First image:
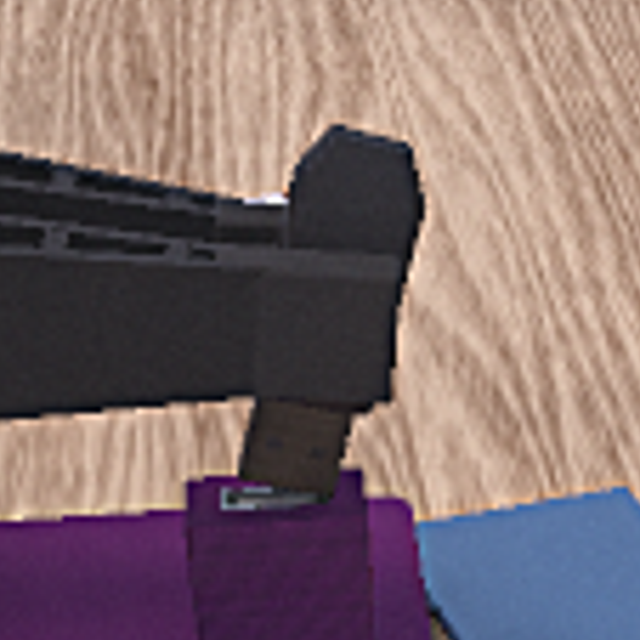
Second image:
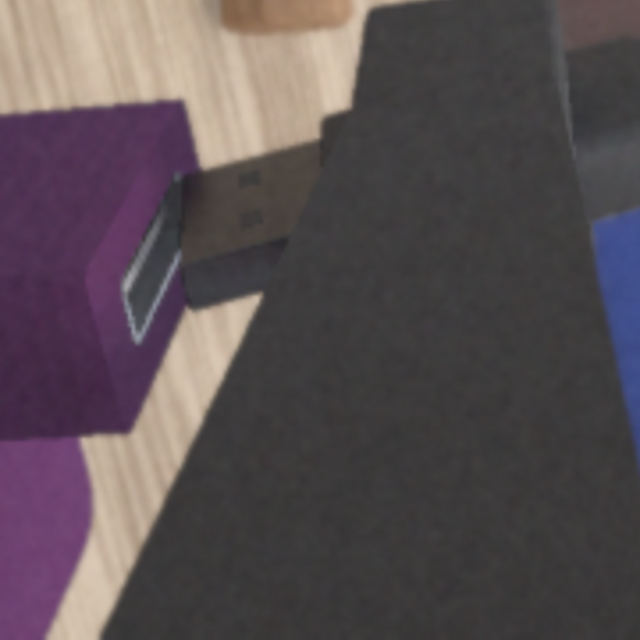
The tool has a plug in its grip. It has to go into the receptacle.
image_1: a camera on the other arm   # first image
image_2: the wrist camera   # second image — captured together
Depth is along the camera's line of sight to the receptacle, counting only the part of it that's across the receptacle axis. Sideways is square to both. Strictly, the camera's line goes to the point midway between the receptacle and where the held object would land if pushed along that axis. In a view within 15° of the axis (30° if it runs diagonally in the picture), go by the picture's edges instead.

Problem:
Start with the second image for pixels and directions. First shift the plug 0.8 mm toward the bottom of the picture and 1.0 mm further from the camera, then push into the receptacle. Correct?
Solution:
No. That move goes the wrong way. Tilt the plug's tail end 10.9 deg toward the bottom of the picture and 13.9 deg nearer to the camera, pivoting on its tip. Move the plug 0.8 mm toward the bottom of the picture and 1.0 mm nearer to the camera. Then guide it straight in.
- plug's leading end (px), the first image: (284, 482)
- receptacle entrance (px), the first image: (275, 496)
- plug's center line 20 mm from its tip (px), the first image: (322, 336)
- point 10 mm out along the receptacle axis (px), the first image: (268, 423)
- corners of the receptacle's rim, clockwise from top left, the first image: (224, 492), (325, 485), (327, 501), (224, 508)
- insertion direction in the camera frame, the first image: [-0.03, 0.87, 0.48]
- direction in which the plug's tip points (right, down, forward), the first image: [-0.32, 0.86, 0.39]
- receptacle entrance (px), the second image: (158, 254)
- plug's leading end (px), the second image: (185, 241)
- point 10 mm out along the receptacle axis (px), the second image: (277, 245)
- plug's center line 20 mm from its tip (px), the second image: (427, 174)
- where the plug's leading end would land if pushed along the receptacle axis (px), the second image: (163, 243)
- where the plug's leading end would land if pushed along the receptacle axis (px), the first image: (286, 496)
